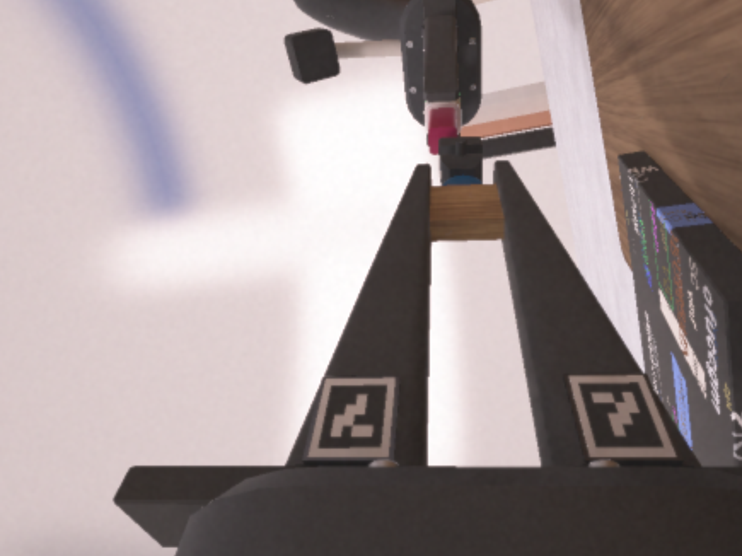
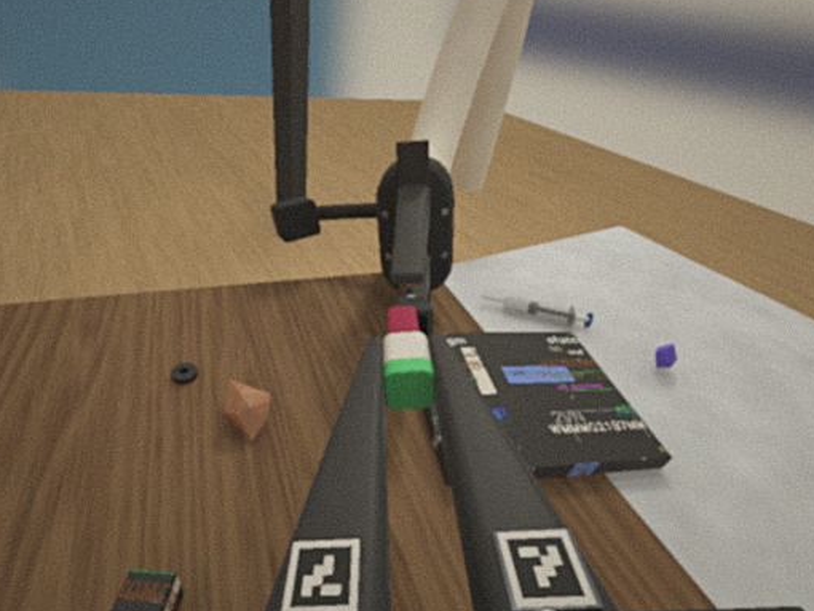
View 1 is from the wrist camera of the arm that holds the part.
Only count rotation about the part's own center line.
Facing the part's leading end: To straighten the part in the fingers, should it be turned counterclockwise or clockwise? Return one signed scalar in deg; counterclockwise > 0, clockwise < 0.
0
